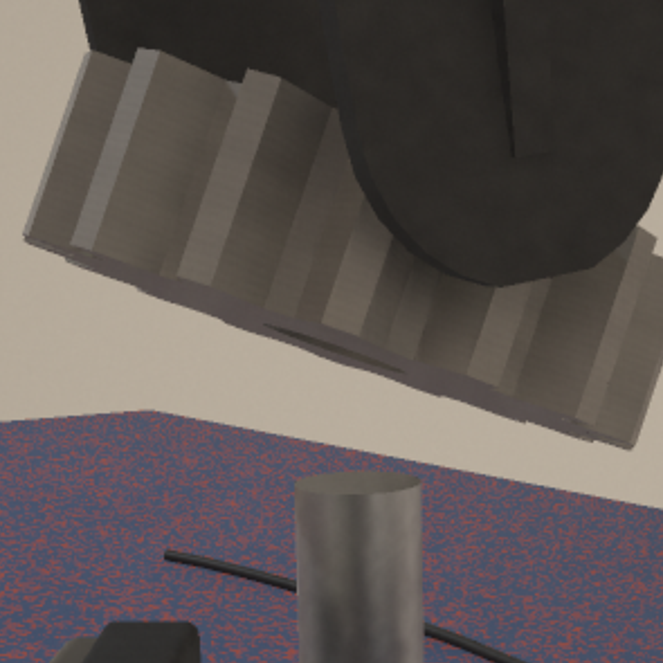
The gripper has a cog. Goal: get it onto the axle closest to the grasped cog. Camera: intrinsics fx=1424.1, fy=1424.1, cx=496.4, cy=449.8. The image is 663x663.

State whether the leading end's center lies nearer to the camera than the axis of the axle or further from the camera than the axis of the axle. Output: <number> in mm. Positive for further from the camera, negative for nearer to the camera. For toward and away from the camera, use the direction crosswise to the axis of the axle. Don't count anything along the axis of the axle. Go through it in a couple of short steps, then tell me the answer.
Leading end at x=335, y=349, axle at x=357, y=482
Gap along the axis ≈ 10.6 mm
Pushed straight on, it lands at x=339, y=475
Its miss has a component of 7.0 px further from the camera
Scale that way ≈ 2.21 px/mm
Offset = 7.0 / 2.21 = 3.2 mm
Answer: 3.2
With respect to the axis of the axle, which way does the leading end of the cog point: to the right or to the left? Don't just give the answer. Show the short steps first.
Leading end at x=335, y=349
10 mm back along its center line: x=374, y=234
If it were straight, that would be at x=332, y=226
The difference has a component of 41.9 px to the right
At about 12.25 px/mm, that's 41.9 / 12.25 = 3.4 mm
Its tail end leans asin(3.4 / 10) = 20° that way, so its leading end points to the left
Answer: left
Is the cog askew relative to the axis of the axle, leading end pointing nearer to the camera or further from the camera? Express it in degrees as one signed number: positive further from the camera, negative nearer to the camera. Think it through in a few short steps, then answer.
If it were straight, the cog would be seen about 85° from end-on
It's seen about 93° from end-on
Its tail end leans 93 - 85 = 8° further from the camera, so its leading end points nearer to the camera
Answer: -8
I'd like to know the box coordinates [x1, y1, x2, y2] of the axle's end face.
[294, 471, 421, 494]
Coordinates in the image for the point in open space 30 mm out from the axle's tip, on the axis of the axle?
x=349, y=105
